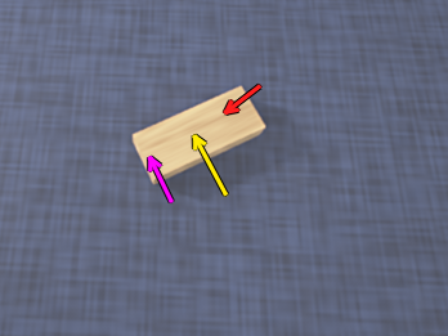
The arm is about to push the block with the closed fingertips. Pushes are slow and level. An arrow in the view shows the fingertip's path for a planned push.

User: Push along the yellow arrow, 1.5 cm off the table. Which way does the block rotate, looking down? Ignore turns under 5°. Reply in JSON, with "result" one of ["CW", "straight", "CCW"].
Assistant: {"result": "CW"}
